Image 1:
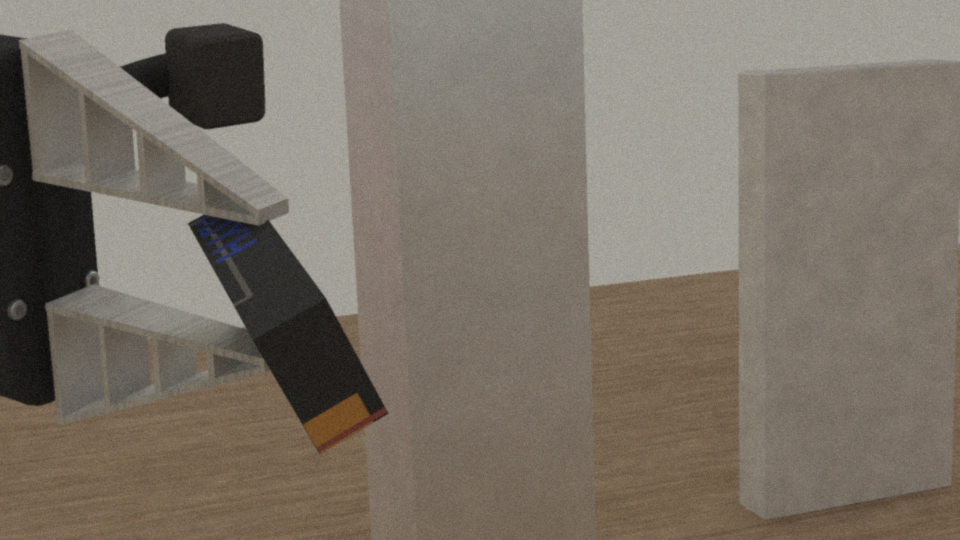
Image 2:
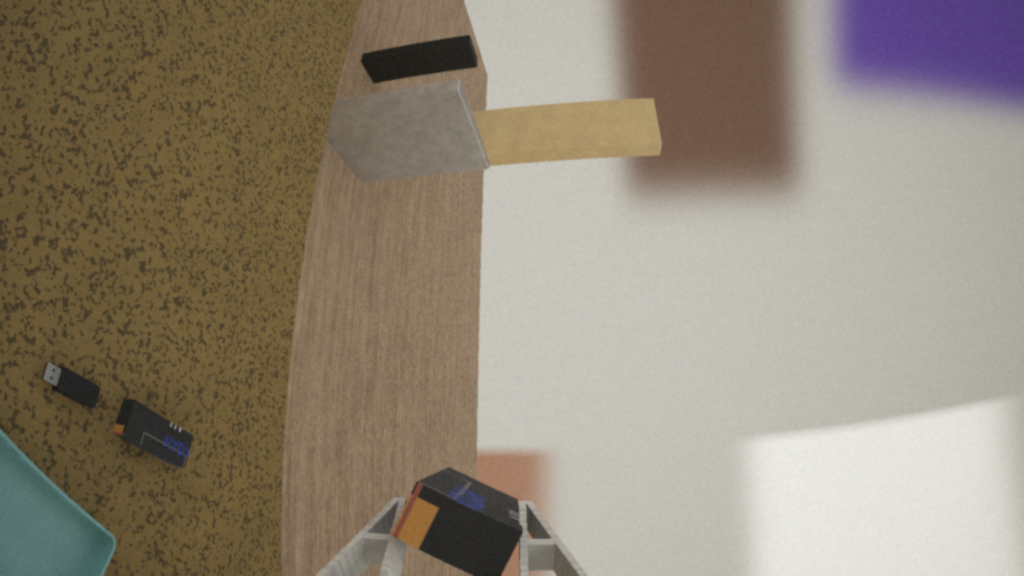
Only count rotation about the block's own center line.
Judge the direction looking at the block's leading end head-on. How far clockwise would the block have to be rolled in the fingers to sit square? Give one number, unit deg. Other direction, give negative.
25

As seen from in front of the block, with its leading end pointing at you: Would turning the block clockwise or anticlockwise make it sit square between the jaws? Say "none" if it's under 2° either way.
Clockwise

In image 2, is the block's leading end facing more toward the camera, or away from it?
Away
